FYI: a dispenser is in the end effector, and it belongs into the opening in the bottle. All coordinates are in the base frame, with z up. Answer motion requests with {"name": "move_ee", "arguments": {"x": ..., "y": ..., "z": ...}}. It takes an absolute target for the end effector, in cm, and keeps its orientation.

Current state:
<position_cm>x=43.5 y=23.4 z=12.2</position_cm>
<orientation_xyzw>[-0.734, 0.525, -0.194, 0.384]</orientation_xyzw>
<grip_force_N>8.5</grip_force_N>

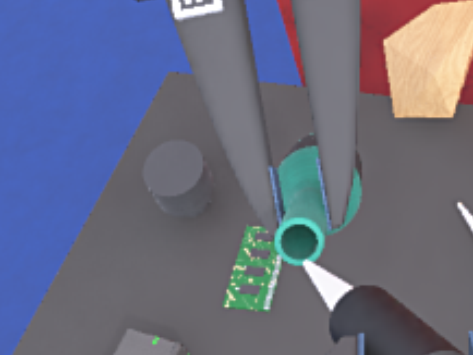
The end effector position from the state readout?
x=43.5 y=23.4 z=12.2
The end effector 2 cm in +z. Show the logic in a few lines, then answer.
Now at x=43.5 y=23.4 z=12.2
Move by x=0.0 y=0.0 z=2.0
x: 43.5 + 0.0 = 43.5
y: 23.4 + 0.0 = 23.4
z: 12.2 + 2.0 = 14.2
Answer: {"name": "move_ee", "arguments": {"x": 43.5, "y": 23.4, "z": 14.2}}
